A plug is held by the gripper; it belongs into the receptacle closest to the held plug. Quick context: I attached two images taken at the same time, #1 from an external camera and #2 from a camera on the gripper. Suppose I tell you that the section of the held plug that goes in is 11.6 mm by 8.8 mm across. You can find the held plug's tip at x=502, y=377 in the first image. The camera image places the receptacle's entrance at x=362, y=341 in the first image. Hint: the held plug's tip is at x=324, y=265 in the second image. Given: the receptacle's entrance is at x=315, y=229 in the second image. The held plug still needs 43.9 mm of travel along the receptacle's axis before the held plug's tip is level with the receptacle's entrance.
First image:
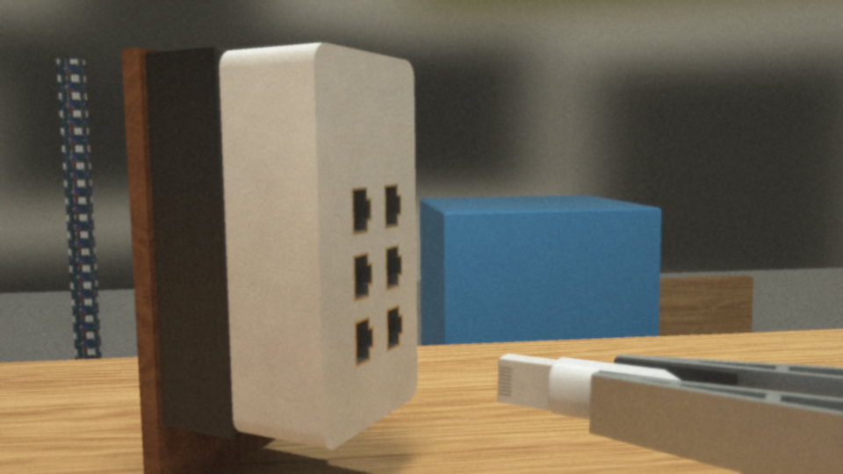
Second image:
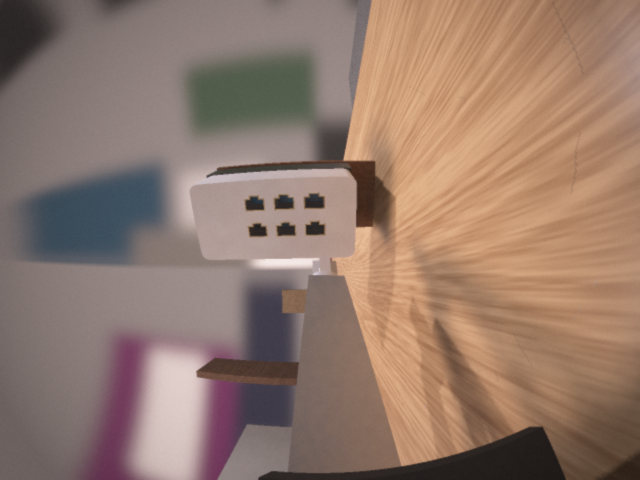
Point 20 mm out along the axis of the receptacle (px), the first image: x=423, y=348
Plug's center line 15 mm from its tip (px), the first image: x=556, y=385
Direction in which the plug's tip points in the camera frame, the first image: [-0.88, -0.04, 0.47]
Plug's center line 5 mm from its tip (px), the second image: x=324, y=271
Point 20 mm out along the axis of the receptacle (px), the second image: x=314, y=242
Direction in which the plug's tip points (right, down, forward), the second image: [-0.01, -0.45, 0.89]
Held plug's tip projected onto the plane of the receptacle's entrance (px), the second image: x=322, y=231
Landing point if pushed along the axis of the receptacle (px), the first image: x=360, y=358
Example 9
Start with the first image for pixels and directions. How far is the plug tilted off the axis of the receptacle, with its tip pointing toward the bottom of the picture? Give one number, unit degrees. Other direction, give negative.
-1
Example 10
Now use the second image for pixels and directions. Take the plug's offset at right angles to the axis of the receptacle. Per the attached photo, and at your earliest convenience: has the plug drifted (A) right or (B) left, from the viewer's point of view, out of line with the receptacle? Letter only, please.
A
